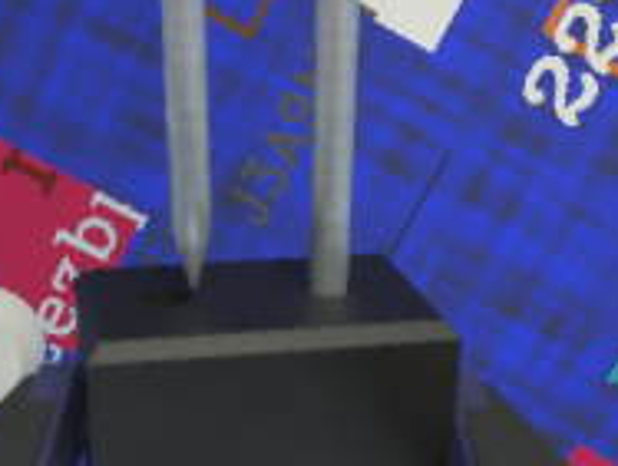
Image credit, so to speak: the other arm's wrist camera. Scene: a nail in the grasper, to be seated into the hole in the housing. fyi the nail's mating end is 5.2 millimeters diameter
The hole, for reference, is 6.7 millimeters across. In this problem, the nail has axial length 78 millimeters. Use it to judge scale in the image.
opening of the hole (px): (166, 297)
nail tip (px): (193, 286)
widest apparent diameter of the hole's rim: 52 px
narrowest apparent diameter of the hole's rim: 18 px
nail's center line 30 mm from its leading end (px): (184, 46)
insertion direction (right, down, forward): [-0.01, 0.91, 0.42]
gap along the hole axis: 1.3 mm
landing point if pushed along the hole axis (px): (193, 296)
